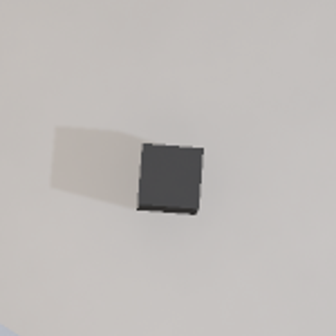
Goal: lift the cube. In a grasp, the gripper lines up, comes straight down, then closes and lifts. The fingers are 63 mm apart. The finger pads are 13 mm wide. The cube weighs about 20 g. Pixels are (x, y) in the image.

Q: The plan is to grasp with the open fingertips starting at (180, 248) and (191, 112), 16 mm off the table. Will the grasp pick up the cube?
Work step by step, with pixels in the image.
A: Way in: clear.
The fingers overlap it by 11 mm from their tips.
Width at the pads: 27 mm
Once gripped, the pads press on it head-on.
Weight: about 20 g
Center of mass: (169, 179), 7 mm horizontally from the middle of where it's gripped
The pads can hold that.
Answer: Yes
